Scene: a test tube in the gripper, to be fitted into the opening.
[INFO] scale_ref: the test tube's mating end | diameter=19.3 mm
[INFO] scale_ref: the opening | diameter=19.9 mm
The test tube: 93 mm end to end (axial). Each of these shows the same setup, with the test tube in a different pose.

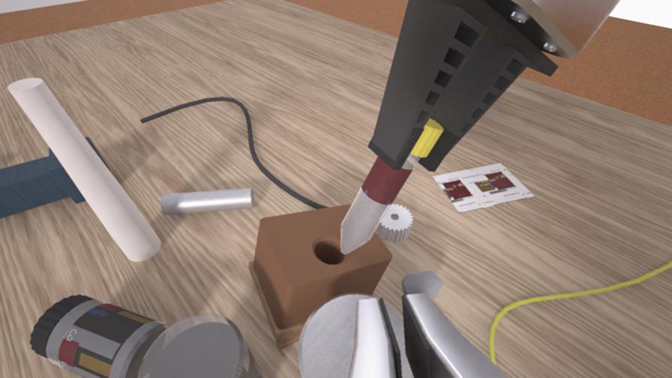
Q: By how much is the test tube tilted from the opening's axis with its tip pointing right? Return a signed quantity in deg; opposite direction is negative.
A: -7

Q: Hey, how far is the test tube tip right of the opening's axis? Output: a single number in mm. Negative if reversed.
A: 8
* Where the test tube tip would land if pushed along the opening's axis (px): [343, 252]
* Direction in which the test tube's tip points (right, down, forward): [-0.40, 0.79, 0.48]

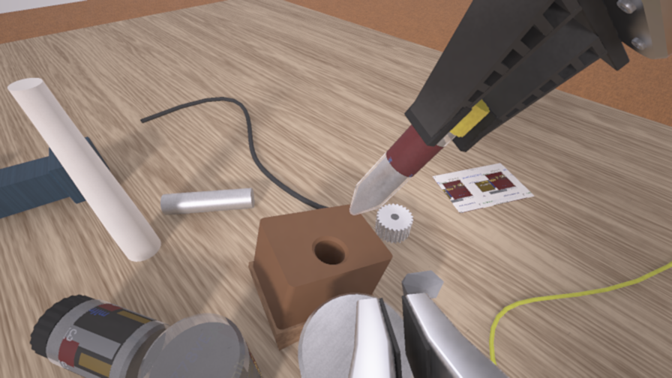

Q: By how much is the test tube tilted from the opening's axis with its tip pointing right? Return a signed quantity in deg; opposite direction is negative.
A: -18

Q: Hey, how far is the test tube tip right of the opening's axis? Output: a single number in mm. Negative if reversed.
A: 4
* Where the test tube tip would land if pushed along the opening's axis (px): [343, 236]
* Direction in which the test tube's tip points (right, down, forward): [-0.53, 0.60, 0.60]

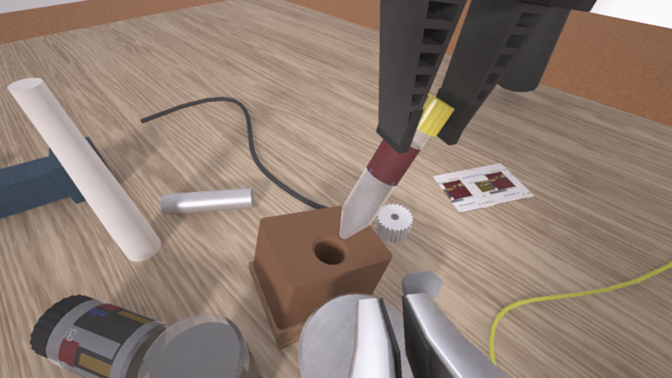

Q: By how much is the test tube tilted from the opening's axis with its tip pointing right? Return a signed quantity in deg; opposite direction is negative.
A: -10

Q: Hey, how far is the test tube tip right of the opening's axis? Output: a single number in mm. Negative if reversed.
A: 4
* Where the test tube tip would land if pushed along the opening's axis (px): [338, 249]
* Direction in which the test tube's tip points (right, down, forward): [-0.45, 0.78, 0.43]

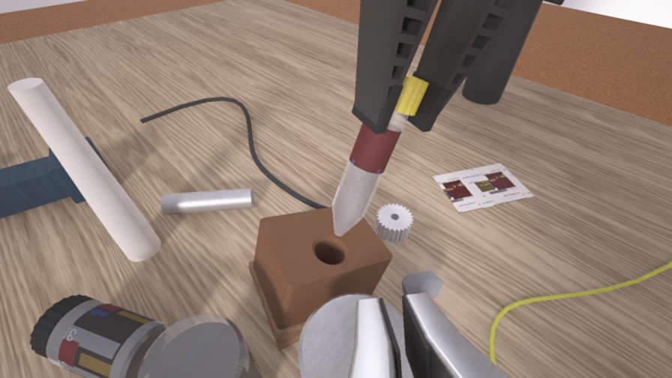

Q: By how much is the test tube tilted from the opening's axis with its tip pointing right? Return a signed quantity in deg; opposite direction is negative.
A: -2

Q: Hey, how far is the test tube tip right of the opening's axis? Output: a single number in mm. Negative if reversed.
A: 1
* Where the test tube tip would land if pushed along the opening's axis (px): [331, 252]
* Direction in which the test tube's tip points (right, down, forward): [-0.32, 0.84, 0.44]

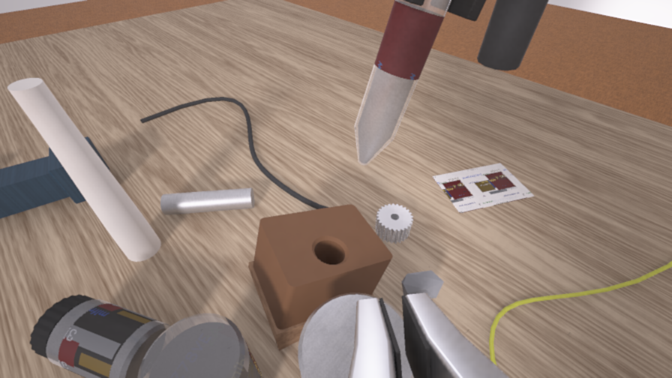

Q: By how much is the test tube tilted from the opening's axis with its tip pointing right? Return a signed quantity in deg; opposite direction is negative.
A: 0

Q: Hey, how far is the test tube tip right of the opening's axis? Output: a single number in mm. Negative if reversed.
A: 0
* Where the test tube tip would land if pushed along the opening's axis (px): [330, 250]
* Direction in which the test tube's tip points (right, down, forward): [-0.26, 0.77, 0.59]

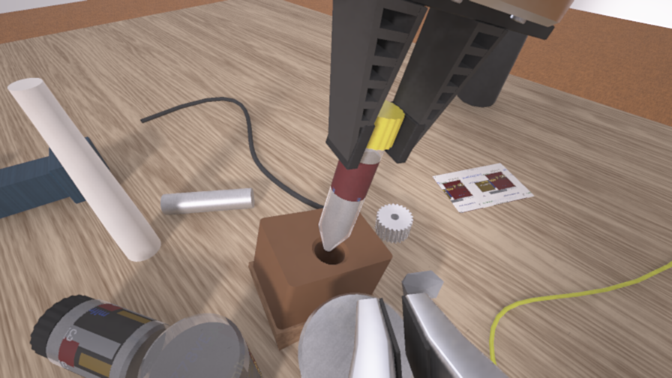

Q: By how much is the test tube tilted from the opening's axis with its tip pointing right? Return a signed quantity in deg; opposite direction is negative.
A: 0

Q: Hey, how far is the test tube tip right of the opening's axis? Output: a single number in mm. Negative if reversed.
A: -2
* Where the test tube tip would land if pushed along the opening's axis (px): [326, 251]
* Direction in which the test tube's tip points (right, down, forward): [-0.26, 0.77, 0.59]

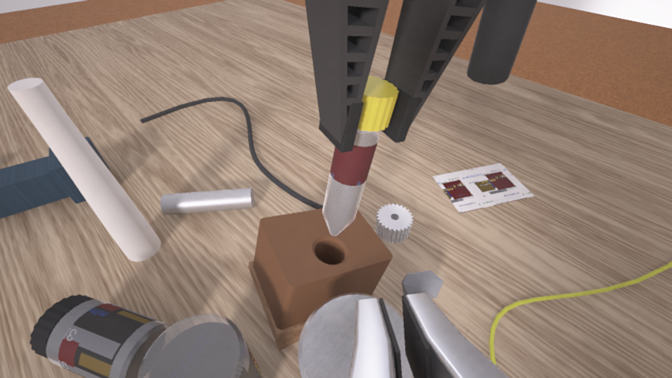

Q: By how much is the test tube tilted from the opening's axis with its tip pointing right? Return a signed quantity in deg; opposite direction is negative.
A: 4

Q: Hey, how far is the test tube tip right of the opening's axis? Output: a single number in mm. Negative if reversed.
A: -2
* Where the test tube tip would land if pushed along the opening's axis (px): [329, 245]
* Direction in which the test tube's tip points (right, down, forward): [-0.17, 0.75, 0.64]

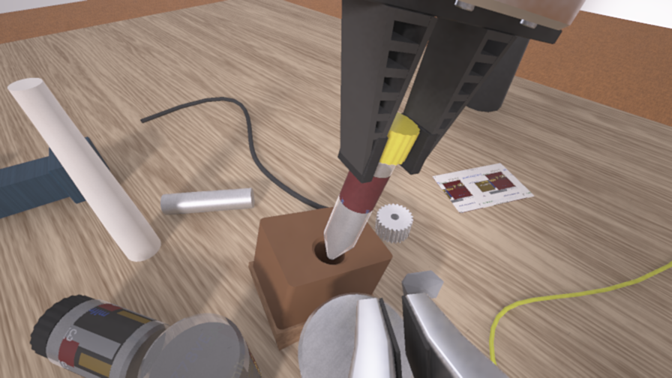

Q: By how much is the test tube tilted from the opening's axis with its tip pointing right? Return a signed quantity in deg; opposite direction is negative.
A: -3

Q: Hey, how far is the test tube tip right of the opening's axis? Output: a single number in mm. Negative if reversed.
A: 2
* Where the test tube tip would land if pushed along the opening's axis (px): [330, 256]
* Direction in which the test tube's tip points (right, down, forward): [-0.30, 0.75, 0.59]
